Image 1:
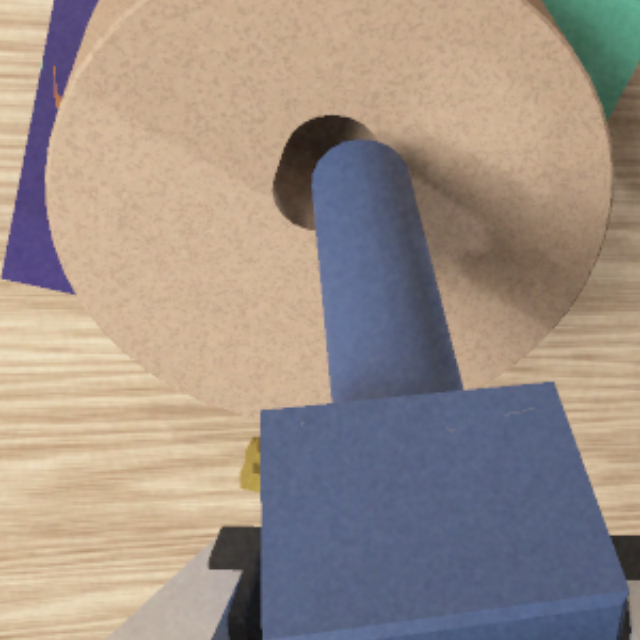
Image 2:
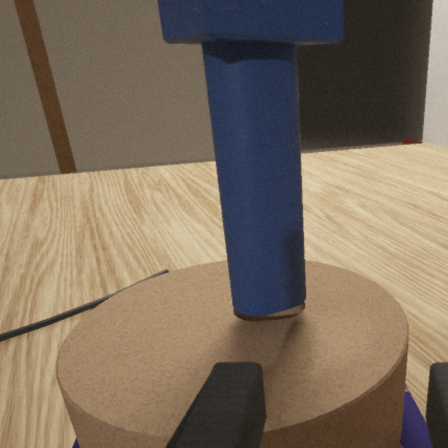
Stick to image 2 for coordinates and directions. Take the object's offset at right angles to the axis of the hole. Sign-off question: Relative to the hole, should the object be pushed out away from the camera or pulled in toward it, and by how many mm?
Out away from the camera, 7 mm

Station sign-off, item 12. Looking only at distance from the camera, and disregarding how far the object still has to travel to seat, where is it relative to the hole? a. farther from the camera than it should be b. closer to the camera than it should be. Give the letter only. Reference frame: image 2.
b

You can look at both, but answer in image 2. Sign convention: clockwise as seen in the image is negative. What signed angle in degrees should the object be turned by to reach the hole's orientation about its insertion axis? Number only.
-22

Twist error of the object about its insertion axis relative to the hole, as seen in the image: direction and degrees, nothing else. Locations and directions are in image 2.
counterclockwise 22°
